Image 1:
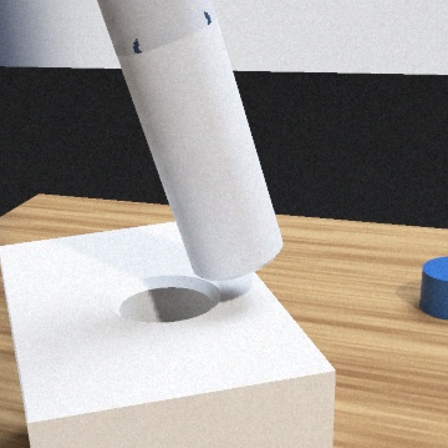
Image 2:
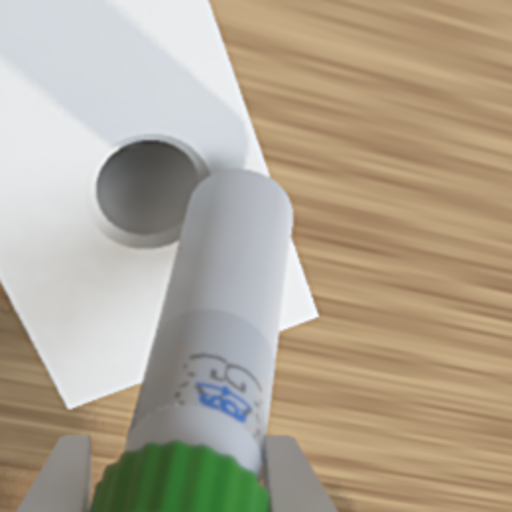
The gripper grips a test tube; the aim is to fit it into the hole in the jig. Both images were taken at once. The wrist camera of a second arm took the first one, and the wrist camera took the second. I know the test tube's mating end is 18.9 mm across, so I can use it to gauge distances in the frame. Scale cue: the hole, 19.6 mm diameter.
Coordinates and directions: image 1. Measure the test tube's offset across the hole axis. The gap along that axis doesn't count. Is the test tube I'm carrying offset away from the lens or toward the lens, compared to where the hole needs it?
It's offset toward the lens.
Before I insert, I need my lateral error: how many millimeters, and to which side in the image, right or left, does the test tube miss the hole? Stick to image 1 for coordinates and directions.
15.5 mm, right
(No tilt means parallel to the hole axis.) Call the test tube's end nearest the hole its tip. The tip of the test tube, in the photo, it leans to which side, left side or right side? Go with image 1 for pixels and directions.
right
